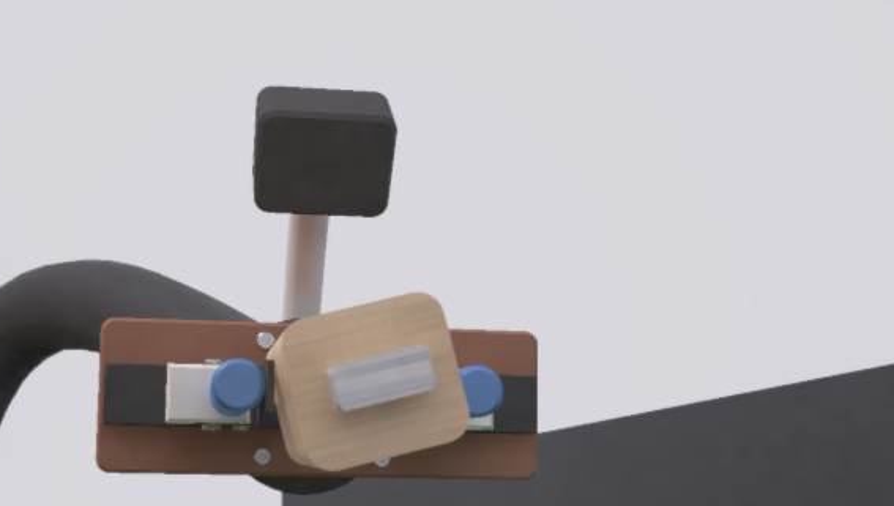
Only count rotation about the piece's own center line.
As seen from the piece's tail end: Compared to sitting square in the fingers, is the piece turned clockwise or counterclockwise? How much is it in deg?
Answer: clockwise, 15.2°
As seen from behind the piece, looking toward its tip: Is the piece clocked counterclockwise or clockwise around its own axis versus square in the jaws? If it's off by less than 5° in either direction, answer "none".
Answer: clockwise
